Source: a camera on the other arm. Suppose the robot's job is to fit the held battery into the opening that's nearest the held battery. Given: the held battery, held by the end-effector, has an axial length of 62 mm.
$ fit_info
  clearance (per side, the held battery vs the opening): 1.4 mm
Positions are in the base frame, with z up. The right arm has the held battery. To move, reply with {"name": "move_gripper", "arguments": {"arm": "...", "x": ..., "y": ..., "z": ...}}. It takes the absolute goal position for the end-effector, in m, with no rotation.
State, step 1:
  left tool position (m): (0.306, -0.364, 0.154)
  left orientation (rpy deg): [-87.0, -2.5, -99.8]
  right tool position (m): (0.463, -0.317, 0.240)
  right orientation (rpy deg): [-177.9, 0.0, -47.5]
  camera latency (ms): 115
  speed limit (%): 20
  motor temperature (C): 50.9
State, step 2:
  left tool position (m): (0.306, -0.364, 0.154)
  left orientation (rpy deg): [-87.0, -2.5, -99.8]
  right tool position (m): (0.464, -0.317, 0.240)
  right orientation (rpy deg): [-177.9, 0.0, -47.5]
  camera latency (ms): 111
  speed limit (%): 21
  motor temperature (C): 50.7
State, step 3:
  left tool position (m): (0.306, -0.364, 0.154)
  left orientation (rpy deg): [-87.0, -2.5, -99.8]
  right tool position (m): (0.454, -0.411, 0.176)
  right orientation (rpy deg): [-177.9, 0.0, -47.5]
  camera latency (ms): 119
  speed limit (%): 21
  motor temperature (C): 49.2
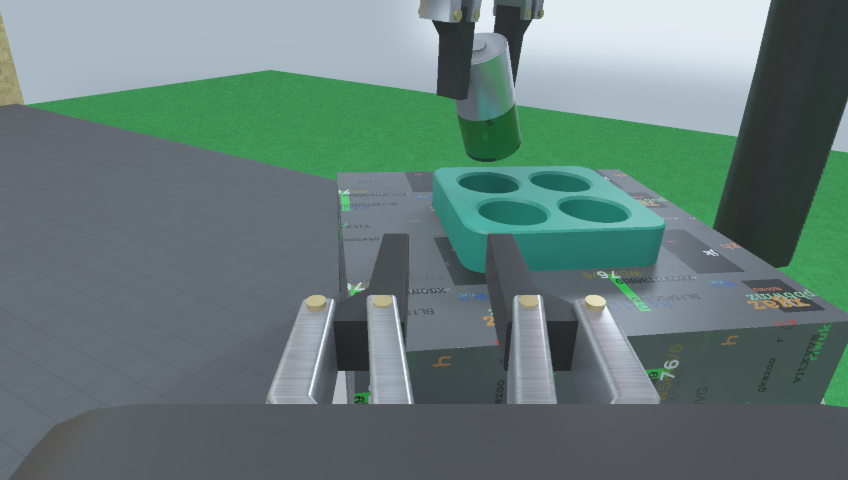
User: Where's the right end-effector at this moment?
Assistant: (0.454, -0.411, 0.176)
